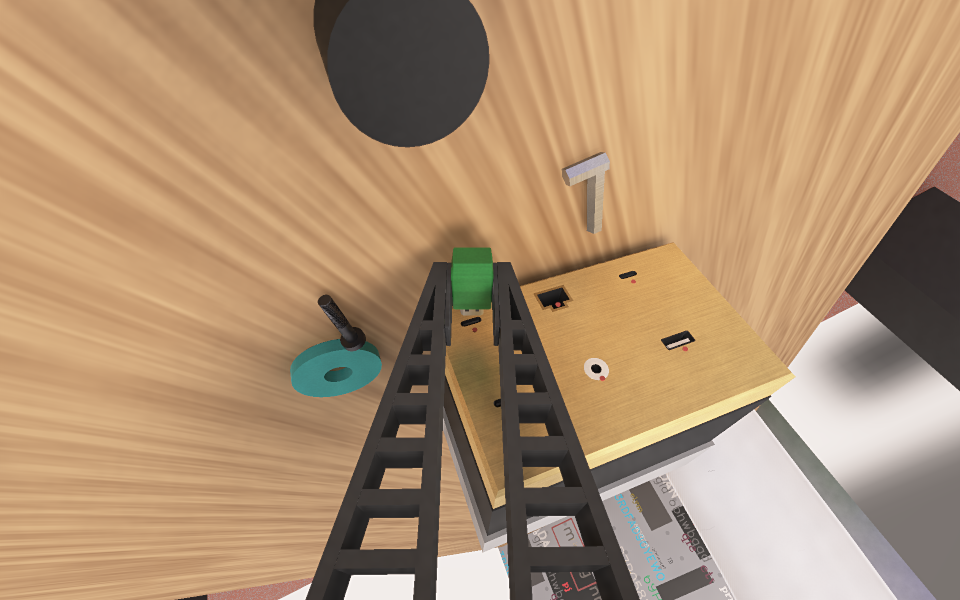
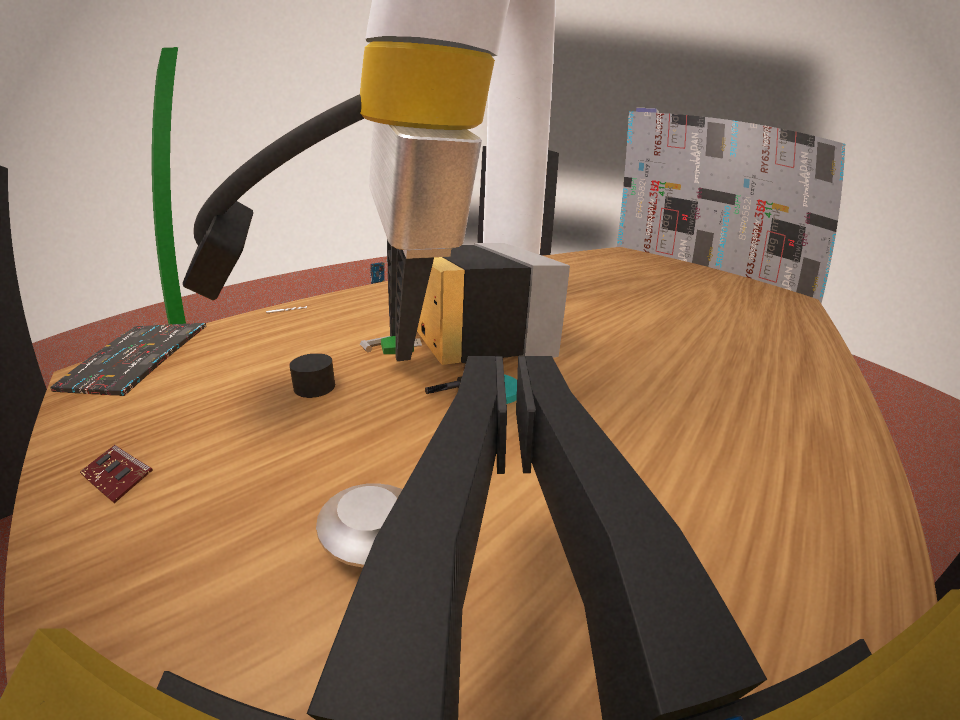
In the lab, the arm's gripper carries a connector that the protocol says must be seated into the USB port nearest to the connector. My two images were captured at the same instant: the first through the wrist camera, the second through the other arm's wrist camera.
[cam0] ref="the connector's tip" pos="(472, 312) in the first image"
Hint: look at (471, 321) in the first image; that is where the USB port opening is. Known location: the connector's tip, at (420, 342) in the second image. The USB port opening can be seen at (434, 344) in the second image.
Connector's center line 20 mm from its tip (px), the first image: (472, 277)
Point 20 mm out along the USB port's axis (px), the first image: (471, 290)
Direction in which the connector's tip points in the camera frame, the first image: [-0.02, 0.60, 0.80]
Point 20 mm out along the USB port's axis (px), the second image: (410, 347)
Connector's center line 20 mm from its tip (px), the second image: (395, 344)
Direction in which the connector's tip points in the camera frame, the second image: [0.92, -0.11, 0.38]
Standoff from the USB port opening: 12 mm
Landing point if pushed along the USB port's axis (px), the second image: (435, 340)
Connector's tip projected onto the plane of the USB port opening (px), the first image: (472, 330)
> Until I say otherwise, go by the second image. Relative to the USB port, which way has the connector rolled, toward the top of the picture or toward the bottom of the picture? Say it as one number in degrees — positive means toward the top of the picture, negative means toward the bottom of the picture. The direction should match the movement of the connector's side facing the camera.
-20
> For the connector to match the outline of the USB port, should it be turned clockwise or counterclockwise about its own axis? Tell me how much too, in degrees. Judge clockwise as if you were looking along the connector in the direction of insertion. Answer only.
20 degrees counterclockwise
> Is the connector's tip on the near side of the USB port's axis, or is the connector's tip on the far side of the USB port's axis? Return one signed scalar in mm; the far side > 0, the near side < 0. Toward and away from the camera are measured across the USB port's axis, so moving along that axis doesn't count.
-3
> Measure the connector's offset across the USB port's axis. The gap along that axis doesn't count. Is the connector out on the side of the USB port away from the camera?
No
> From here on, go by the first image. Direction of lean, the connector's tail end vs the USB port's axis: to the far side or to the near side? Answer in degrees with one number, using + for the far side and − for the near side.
0
